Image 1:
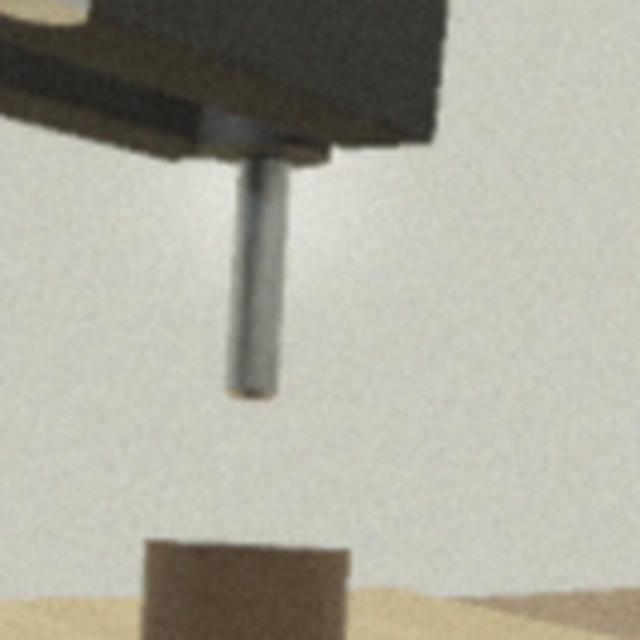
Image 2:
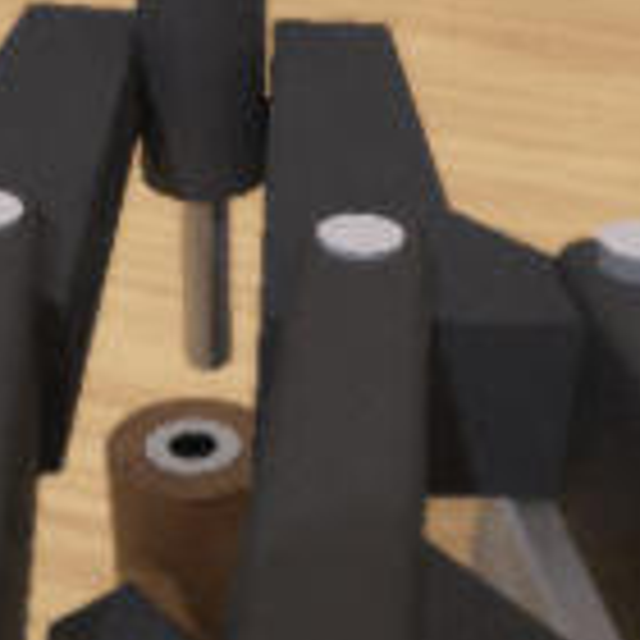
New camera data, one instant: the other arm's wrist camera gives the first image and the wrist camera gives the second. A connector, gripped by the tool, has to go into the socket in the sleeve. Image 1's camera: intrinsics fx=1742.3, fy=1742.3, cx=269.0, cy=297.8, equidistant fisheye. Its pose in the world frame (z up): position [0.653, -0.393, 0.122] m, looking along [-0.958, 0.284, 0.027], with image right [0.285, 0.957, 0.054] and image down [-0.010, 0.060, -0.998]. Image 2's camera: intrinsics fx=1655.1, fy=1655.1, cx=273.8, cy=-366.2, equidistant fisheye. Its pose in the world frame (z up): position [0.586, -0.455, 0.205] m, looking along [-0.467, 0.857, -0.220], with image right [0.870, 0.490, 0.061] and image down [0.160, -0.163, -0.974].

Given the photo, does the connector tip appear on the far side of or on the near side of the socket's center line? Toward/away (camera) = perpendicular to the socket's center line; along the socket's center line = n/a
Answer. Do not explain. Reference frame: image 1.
Near side

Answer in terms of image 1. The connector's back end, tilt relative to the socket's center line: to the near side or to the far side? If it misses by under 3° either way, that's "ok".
ok

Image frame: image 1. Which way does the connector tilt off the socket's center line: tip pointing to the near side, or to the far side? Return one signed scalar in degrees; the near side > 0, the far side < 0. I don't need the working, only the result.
-1
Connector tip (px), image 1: [250, 400]
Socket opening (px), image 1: [247, 544]
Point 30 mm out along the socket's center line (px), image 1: [267, 145]
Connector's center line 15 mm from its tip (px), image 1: [262, 196]
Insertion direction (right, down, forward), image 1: [-0.05, 0.99, -0.14]
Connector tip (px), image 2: [208, 362]
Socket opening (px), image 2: [193, 445]
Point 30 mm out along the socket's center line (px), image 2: [178, 142]
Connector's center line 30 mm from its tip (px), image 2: [201, 33]
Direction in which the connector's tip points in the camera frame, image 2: [0.00, 0.99, 0.15]
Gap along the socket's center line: 10 mm
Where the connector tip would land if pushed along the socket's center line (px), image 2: [213, 460]
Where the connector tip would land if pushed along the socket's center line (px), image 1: [243, 543]

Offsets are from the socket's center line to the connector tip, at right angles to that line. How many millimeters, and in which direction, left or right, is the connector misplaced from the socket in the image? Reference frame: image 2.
2 mm, right

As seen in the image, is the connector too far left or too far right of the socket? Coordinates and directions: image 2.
Too far right
